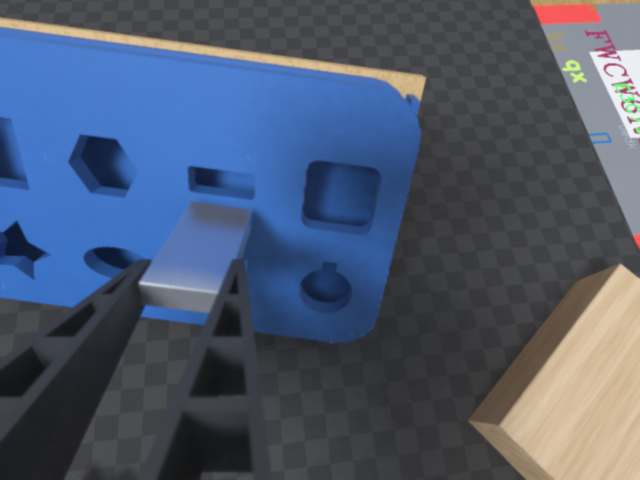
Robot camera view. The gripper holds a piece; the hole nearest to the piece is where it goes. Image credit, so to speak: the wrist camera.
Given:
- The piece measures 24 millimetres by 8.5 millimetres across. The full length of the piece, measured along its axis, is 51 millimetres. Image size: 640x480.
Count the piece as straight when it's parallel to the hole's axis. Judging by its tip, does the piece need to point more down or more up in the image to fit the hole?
down
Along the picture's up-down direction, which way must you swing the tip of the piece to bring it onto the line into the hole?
Downward
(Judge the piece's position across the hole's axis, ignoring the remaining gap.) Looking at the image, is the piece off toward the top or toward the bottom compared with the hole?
It's off toward the bottom of the image.
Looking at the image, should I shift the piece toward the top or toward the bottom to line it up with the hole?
Shift it toward the top of the image.
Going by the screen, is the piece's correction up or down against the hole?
The correction is up on the screen.
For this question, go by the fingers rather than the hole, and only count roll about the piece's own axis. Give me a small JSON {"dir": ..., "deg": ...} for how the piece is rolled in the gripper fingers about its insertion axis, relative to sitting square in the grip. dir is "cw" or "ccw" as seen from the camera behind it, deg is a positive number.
{"dir": "cw", "deg": 9}
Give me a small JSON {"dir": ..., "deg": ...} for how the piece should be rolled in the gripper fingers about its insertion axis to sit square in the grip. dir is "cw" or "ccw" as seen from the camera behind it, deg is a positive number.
{"dir": "ccw", "deg": 9}
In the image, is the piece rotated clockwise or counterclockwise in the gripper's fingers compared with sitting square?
clockwise
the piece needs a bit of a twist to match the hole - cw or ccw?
ccw
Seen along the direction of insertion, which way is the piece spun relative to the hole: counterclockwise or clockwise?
It's spun clockwise.
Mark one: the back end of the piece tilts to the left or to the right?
right
